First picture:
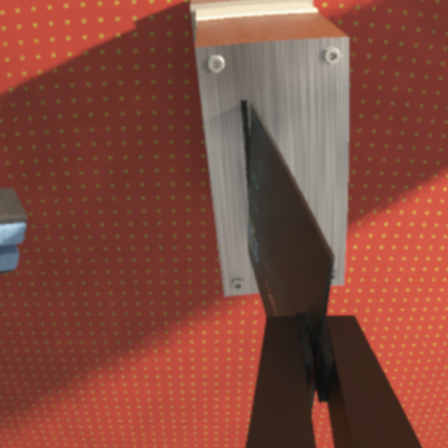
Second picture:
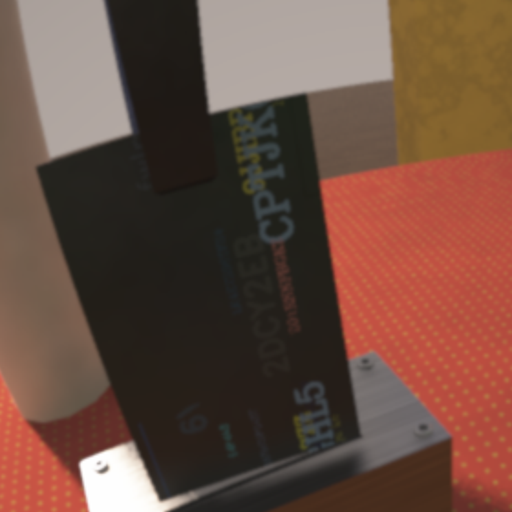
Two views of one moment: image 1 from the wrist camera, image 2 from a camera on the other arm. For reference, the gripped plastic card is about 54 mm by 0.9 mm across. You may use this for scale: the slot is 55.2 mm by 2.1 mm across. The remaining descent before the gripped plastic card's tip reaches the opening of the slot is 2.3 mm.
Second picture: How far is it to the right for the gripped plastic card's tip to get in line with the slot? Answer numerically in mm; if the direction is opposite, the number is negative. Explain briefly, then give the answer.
Tip at (260, 467), slot at (264, 473)
Gap along the axis ≈ 2.3 mm
Pushed straight in, it lands at (262, 474)
Its miss has a component of 1.8 px to the left
Scale that way ≈ 3.93 px/mm
Offset = 1.8 / 3.93 = 0.5 mm
So: 0.5
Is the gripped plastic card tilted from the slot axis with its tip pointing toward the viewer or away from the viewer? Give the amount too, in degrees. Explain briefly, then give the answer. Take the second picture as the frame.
Tip at (260, 467)
50 mm back along its center line: (210, 287)
If it were straight, that would be at (215, 294)
The difference has a component of 8.6 px away from the viewer
At about 2.15 px/mm, that's 8.6 / 2.15 = 4.0 mm
Its rear end leans asin(4.0 / 50) = 5° that way, so its tip points toward the viewer
So: toward, 5°
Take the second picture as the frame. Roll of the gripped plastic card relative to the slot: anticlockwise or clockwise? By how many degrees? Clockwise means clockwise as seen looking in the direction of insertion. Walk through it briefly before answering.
Across its tip, its midline runs from (164, 500) to (355, 436)
Matched to the slot, that would run from (166, 506) to (352, 431)
So it's rolled about 5° clockwise
So: clockwise, 5°
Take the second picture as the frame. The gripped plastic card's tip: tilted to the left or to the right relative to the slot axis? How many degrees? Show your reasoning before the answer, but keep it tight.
Tip at (260, 467)
50 mm back along its center line: (210, 287)
If it were straight, that would be at (215, 294)
The difference has a component of 3.2 px to the left
At about 4.8 px/mm, that's 3.2 / 4.8 = 0.7 mm
Its rear end leans asin(0.7 / 50) = 1° that way, so its tip points to the right
So: right, 1°
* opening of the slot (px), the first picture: (249, 179)
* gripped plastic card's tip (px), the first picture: (250, 181)
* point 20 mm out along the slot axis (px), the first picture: (255, 208)
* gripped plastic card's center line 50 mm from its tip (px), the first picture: (281, 268)
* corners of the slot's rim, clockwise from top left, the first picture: (240, 101), (247, 100), (257, 248), (252, 248)
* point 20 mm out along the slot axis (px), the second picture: (247, 413)
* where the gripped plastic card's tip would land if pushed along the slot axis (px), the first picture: (249, 178)
